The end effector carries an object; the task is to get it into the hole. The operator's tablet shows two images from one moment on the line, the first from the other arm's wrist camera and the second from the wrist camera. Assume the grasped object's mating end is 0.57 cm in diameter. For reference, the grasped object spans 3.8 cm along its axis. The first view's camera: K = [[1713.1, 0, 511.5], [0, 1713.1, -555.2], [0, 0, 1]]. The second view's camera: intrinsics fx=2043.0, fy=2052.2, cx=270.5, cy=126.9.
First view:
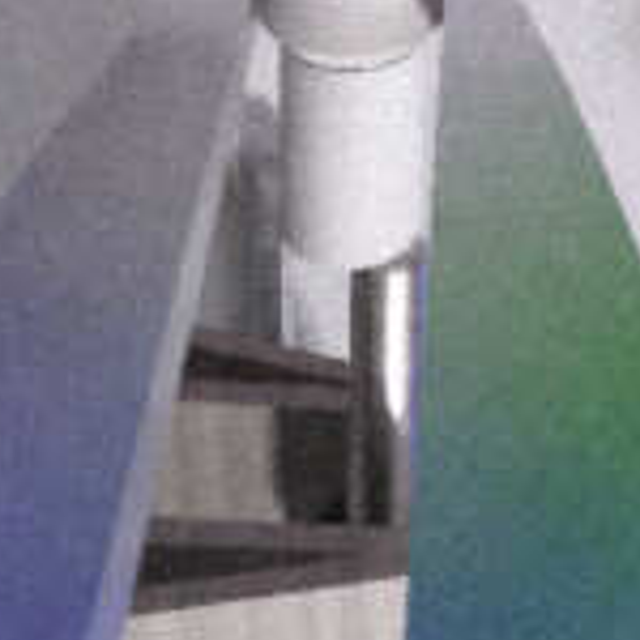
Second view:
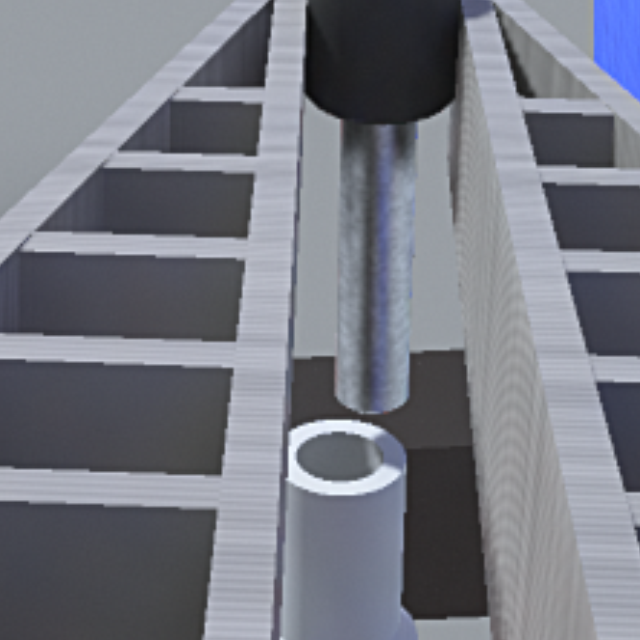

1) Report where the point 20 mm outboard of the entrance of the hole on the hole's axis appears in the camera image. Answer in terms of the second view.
(344, 230)
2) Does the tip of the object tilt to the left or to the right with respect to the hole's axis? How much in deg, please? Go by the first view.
0 degrees
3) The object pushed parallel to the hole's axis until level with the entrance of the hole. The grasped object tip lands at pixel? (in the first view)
(390, 200)
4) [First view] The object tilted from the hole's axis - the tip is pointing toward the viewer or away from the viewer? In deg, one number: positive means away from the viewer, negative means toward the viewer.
0
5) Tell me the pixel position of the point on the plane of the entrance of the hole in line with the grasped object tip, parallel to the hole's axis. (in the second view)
(370, 437)
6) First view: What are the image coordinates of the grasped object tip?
(389, 245)
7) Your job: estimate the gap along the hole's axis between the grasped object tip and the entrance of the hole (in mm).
3.8 mm
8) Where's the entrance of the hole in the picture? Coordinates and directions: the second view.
(339, 456)
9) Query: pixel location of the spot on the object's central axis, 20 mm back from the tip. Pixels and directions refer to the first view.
(384, 471)
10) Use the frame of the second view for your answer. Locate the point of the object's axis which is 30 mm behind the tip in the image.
(381, 44)
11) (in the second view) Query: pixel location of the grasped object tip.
(371, 396)
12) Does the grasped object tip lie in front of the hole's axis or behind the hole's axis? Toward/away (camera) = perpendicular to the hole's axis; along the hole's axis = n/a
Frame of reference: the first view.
behind
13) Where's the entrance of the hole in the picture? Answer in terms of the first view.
(349, 220)
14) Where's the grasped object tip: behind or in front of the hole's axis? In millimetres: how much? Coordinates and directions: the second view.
behind, 2.8 mm
